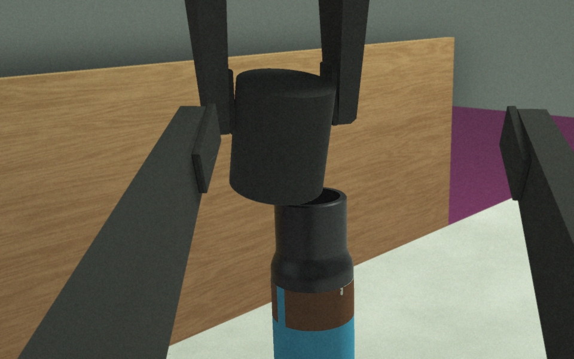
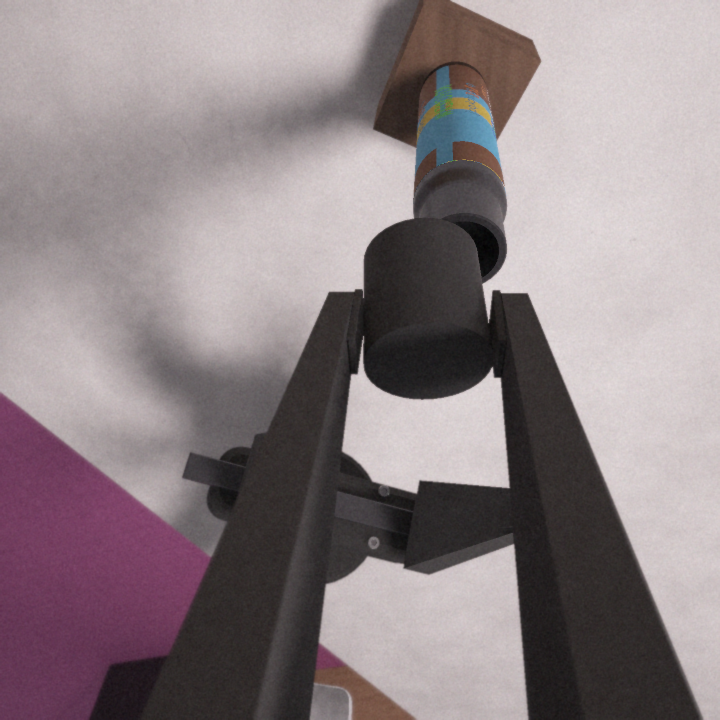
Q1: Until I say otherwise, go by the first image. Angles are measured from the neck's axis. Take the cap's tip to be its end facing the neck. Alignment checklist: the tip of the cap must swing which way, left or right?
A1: right
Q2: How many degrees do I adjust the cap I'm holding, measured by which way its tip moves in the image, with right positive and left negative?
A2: 8°
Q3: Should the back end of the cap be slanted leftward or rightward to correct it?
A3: It should be slanted leftward.
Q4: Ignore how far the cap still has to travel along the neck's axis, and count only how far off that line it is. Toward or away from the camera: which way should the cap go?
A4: Away from the camera
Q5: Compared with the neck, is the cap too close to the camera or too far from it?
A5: Too close
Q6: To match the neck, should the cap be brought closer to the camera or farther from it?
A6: Farther
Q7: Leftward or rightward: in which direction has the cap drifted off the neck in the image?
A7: Leftward
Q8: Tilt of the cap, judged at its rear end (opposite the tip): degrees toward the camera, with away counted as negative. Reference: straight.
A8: 10°
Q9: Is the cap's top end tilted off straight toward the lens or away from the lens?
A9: Toward the lens, 10 degrees.
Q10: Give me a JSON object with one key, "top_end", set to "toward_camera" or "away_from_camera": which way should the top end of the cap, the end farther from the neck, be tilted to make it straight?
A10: {"top_end": "away_from_camera"}
